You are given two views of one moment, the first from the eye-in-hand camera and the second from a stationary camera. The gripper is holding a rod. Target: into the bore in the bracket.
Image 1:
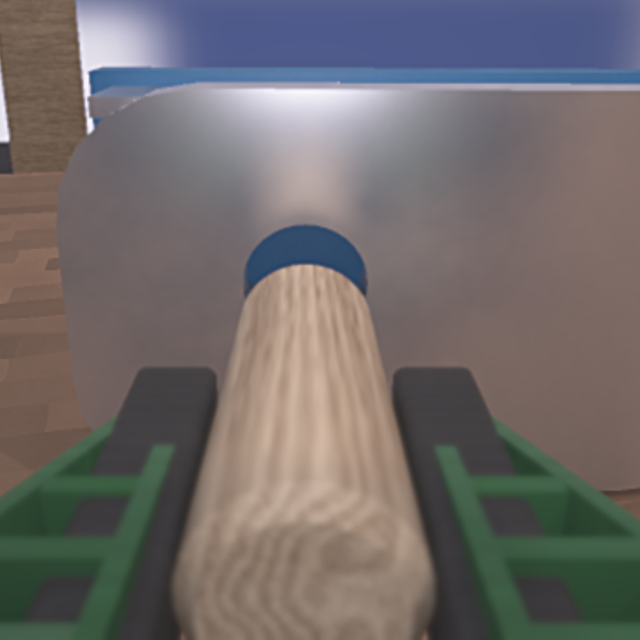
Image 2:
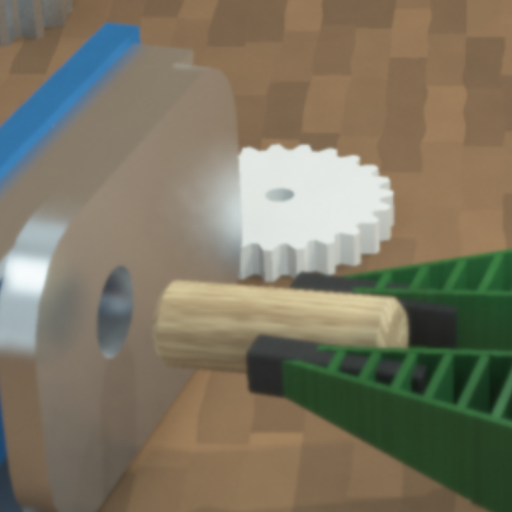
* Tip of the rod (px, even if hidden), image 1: [305, 322]
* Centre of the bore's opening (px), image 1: [305, 283]
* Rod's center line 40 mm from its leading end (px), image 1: [304, 555]
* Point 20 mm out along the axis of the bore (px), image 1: [305, 355]
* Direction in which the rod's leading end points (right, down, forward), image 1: [0.00, -0.23, 0.97]
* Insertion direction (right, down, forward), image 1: [-0.01, -0.30, 0.96]
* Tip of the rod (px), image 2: [166, 323]
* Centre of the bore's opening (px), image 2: [115, 311]
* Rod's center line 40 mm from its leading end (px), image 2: [371, 340]
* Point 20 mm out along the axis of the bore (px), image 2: [215, 326]
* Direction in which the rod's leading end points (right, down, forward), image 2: [-0.95, -0.08, 0.29]
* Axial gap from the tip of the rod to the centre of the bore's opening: 10.2 mm
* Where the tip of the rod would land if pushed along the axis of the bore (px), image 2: [116, 315]
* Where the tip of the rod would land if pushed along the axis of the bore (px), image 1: [305, 289]
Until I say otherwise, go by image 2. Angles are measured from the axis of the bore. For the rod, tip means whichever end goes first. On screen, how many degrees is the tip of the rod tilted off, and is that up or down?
3°, down
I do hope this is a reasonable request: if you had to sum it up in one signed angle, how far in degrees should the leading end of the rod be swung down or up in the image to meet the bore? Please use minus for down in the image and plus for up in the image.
+3°
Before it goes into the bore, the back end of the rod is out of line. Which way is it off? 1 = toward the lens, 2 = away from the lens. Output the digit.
1
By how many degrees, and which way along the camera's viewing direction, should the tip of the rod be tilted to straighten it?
2° toward the camera
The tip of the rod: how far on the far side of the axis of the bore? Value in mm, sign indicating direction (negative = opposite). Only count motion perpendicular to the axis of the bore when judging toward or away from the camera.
0.5
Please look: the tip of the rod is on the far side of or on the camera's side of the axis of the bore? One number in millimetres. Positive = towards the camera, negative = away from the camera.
-0.5
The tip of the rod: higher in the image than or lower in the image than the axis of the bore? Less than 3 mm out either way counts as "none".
none
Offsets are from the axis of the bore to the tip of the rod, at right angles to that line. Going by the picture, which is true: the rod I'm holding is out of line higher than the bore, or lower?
lower
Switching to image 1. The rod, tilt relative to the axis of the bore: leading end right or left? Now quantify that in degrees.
0°
